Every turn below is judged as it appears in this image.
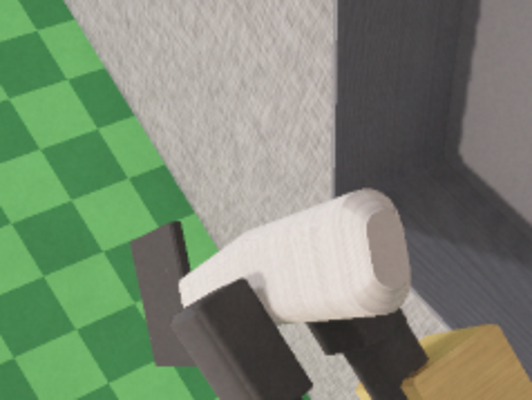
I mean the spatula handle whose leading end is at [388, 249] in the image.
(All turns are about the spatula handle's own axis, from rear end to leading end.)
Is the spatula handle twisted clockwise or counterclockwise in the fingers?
clockwise

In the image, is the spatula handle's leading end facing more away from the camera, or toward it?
toward

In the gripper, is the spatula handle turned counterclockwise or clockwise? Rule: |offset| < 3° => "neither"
clockwise
